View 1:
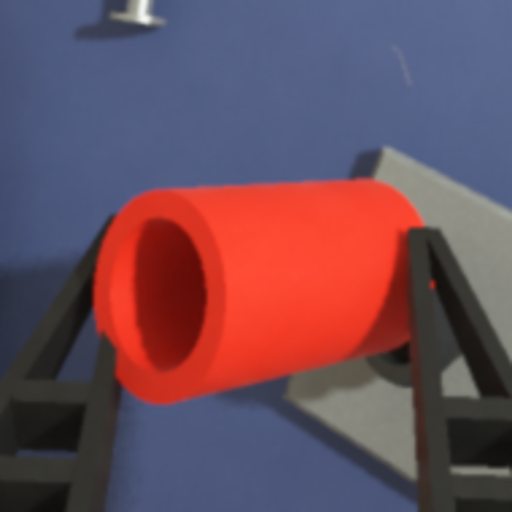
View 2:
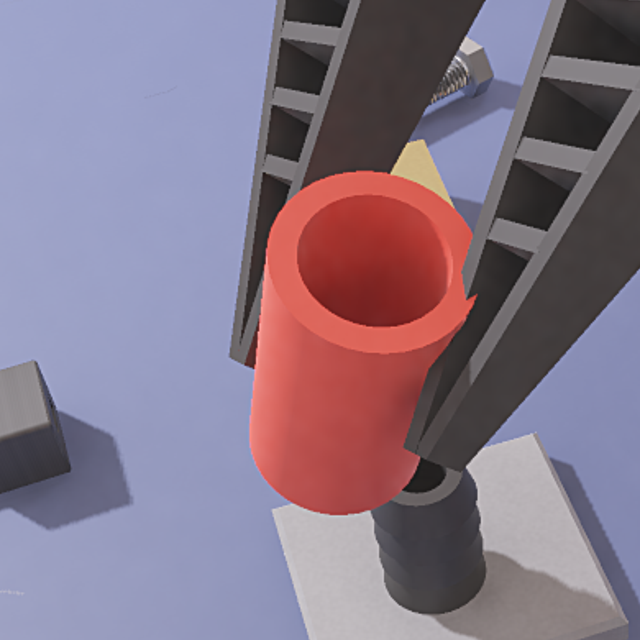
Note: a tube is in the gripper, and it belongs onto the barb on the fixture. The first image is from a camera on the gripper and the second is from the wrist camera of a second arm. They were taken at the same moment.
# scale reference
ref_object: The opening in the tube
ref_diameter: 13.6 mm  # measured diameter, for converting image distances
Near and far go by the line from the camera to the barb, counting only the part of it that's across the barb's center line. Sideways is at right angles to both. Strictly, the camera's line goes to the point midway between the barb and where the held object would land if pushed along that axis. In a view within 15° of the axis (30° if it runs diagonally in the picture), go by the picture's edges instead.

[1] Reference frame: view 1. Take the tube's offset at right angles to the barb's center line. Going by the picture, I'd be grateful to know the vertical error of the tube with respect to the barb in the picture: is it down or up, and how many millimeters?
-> Up, 8.6 mm
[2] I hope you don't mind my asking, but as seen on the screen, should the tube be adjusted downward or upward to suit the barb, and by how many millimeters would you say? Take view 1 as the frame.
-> Downward, 8.6 mm
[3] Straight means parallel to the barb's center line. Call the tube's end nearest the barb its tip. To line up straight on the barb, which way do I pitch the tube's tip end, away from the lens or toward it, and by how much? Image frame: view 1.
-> Away from the lens, 19°
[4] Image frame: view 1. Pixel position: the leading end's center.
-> (370, 263)
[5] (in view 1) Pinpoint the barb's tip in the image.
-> (397, 336)
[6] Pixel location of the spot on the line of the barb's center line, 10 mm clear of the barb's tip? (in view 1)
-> (377, 349)
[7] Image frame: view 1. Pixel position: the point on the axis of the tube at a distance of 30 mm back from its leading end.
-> (195, 288)
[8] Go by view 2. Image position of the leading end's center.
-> (336, 437)
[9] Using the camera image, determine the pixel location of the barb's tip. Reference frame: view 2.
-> (419, 471)
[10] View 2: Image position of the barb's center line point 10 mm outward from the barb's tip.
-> (409, 414)
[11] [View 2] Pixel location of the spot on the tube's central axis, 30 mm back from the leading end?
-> (368, 291)
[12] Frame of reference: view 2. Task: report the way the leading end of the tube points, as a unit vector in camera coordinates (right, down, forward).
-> [-0.20, 0.44, 0.87]
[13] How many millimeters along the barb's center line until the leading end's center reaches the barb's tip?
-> 13.8 mm
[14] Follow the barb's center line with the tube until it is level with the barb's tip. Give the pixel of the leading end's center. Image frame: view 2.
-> (353, 516)
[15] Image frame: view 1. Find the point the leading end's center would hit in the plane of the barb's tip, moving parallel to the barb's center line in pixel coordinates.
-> (398, 252)
